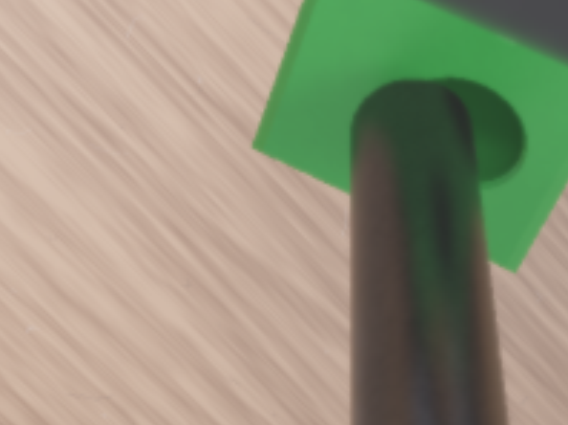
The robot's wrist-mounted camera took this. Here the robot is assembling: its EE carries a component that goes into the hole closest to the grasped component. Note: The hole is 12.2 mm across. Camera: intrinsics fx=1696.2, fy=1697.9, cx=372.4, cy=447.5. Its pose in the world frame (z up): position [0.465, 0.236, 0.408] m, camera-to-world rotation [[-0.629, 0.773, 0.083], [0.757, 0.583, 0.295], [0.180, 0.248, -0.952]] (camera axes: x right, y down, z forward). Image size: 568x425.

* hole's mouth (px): (460, 135)
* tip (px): (411, 135)
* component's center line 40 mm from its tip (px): (427, 385)
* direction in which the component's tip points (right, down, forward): [-0.01, -0.62, 0.78]
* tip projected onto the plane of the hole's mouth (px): (418, 121)
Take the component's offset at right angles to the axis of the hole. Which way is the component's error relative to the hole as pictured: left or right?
Left
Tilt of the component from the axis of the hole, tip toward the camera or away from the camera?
away
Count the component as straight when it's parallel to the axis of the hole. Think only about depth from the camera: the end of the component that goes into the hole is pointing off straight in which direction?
Away from the camera
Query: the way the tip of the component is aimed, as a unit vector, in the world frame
[-0.41, -0.14, -0.90]
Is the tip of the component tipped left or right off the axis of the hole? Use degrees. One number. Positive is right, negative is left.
-14
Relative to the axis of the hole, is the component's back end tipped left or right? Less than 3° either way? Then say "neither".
right
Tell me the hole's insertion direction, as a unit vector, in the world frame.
[-0.69, 0.00, -0.72]
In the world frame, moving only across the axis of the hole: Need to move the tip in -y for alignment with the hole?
no
